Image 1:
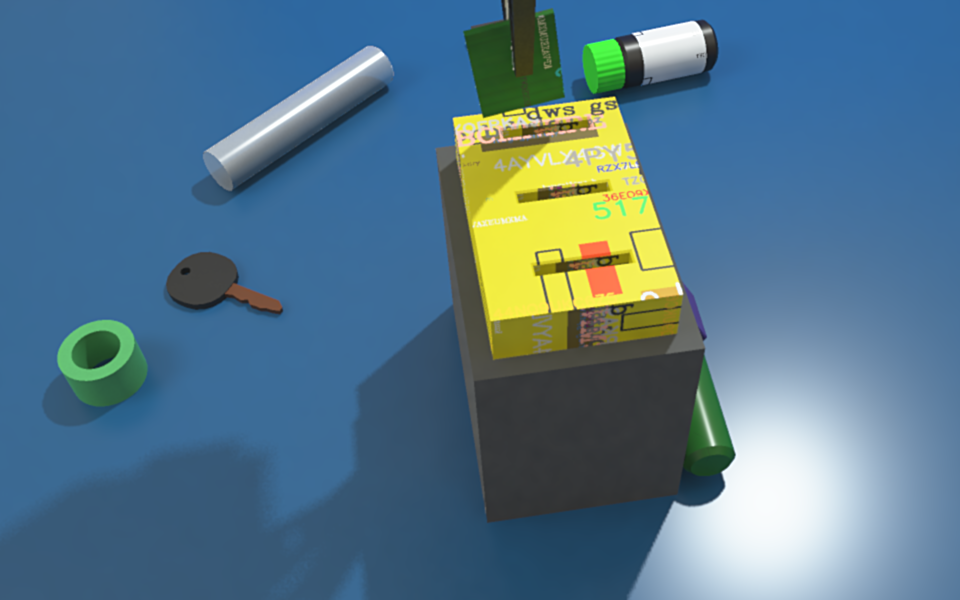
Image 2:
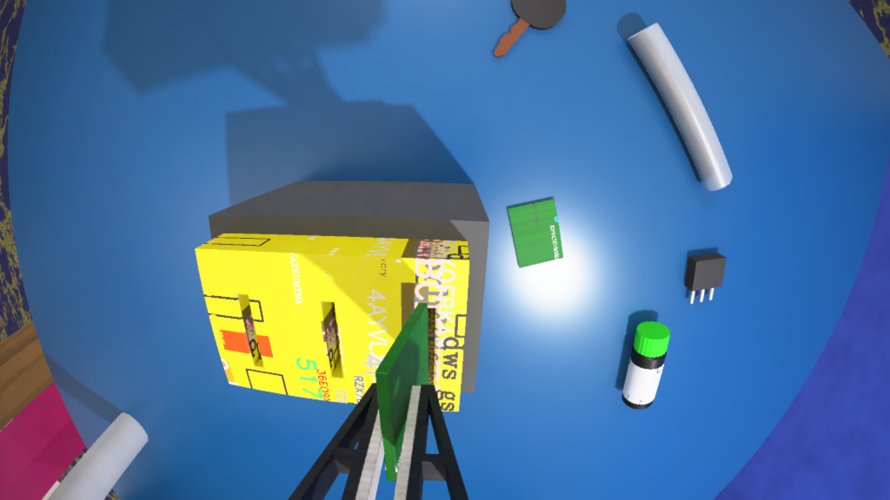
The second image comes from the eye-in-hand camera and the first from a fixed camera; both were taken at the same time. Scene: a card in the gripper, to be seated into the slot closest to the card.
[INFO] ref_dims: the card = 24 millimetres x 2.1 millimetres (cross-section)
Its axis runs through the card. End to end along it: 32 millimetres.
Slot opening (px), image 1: (546, 127)
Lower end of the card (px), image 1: (523, 105)
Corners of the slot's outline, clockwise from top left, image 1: (501, 129), (588, 117), (590, 126), (503, 137)
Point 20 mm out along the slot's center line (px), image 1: (546, 72)
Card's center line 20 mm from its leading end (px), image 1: (514, 55)
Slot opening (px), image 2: (427, 350)
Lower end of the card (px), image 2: (424, 349)
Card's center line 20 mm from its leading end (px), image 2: (404, 395)
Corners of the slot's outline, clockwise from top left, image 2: (420, 308), (435, 309), (433, 386), (420, 386)
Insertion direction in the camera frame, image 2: [0.02, -0.33, 0.94]
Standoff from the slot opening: 9.4 mm
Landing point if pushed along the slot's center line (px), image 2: (426, 329)
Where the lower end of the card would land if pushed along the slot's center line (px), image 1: (523, 131)
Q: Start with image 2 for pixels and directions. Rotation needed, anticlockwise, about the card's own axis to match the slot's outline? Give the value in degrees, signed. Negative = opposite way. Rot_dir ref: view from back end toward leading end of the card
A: -2
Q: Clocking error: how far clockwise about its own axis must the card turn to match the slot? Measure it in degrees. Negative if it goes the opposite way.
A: 2
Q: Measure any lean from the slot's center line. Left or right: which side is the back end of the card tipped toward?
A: Left
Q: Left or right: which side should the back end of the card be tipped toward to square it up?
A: Right
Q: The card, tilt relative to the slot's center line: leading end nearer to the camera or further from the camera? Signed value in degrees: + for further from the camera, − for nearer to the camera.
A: 6
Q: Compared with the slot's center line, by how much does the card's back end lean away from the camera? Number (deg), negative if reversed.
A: -6
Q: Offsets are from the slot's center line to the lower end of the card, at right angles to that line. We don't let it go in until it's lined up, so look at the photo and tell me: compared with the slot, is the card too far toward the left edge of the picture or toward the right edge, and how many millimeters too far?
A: Toward the left edge, 0.9 mm
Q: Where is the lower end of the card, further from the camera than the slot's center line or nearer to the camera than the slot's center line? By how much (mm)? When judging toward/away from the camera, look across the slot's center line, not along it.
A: Nearer, 6.6 mm
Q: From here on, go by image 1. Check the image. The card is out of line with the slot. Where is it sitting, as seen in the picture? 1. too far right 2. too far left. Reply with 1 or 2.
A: 2
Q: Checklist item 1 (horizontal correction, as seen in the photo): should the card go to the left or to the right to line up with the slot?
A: Right
